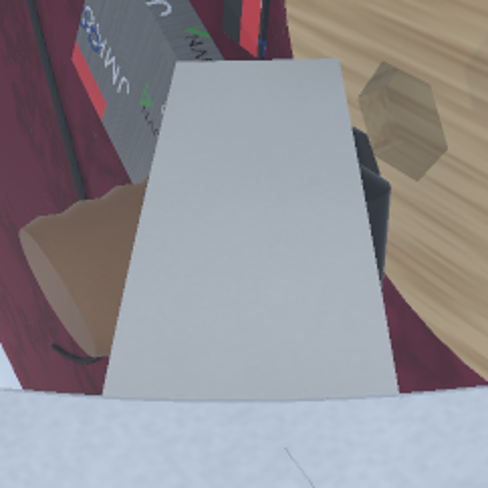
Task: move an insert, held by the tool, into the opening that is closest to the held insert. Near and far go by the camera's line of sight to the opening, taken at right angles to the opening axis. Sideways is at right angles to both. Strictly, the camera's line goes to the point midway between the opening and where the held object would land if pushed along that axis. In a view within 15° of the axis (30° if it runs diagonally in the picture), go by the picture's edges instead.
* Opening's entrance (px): [400, 122]
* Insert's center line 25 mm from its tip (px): [230, 213]

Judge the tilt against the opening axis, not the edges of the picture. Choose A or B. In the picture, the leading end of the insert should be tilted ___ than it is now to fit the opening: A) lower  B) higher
A

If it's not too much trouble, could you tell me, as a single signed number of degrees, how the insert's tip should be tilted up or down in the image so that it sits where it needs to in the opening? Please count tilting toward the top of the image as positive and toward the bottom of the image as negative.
-3°

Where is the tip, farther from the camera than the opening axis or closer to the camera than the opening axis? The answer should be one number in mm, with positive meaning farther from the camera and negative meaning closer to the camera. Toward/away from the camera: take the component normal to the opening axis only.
+1.1

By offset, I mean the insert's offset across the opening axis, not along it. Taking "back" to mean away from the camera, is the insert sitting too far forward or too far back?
too far back
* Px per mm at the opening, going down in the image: 5.6
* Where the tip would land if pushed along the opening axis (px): [401, 134]

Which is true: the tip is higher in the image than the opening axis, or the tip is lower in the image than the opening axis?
Lower
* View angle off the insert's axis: 55°
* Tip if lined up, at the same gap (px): [351, 142]

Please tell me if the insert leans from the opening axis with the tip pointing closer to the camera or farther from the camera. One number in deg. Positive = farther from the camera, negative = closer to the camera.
-1
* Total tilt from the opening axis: 3°
